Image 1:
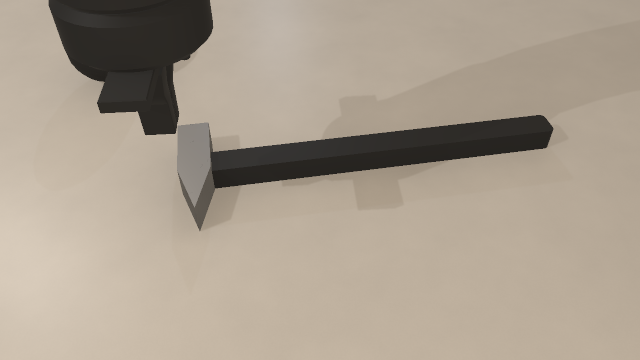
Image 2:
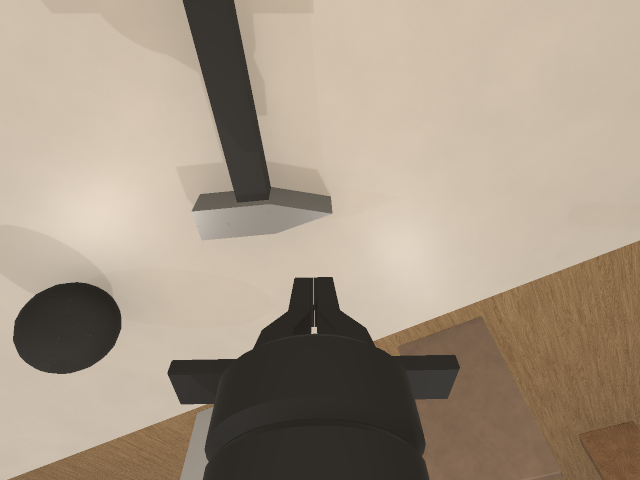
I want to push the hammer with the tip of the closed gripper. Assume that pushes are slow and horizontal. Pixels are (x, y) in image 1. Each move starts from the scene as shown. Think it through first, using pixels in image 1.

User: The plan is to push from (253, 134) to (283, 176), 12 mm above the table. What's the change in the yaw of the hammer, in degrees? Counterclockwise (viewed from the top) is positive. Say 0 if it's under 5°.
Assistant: Center of mass: (227, 163)
Looking along the push, its line passes 25 mm left of the center of mass.
Pushing on the left turns it clockwise.
Answer: -37

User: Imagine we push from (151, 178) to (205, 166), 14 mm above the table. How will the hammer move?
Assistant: Center of mass: (227, 163)
Looking along the push, its line passes 4 mm right of the center of mass.
That leaves almost no lever to turn it.
Answer: It slides along with almost no turn.

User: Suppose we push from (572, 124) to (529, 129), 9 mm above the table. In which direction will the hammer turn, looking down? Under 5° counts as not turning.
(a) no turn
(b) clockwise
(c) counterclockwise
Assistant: Center of mass: (227, 163)
The line of the push goes through the center of mass.
That leaves almost no lever to turn it.
Answer: a
